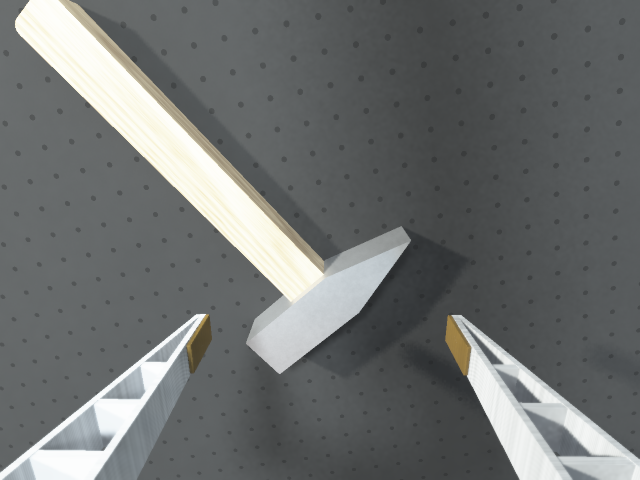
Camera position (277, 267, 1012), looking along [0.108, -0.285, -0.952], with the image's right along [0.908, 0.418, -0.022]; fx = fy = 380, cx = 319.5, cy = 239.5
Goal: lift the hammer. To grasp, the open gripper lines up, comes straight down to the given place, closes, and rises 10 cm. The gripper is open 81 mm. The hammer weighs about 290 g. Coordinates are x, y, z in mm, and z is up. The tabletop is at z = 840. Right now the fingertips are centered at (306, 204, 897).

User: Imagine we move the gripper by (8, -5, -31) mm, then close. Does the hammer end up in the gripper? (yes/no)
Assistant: no
